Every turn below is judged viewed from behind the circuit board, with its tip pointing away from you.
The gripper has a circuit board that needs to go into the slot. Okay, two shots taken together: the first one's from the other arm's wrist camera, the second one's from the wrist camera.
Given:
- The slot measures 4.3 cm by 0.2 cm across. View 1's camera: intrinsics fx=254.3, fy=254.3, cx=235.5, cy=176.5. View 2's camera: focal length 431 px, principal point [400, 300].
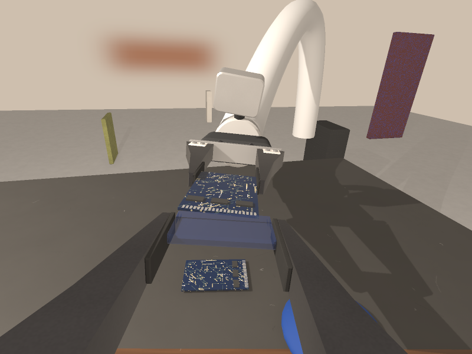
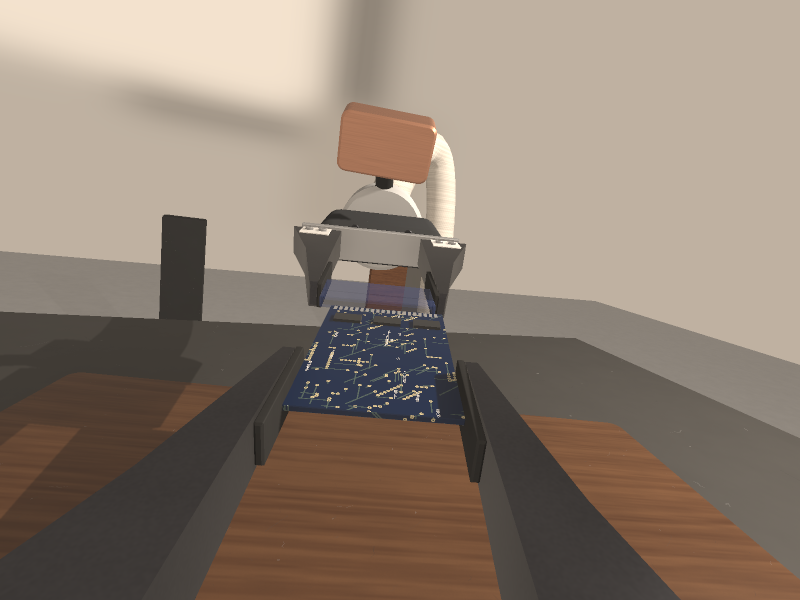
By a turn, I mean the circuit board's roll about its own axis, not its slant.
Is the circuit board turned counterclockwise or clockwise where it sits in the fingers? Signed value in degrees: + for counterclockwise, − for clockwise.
0.0
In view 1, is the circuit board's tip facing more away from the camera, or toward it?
toward
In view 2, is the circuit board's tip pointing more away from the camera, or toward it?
away
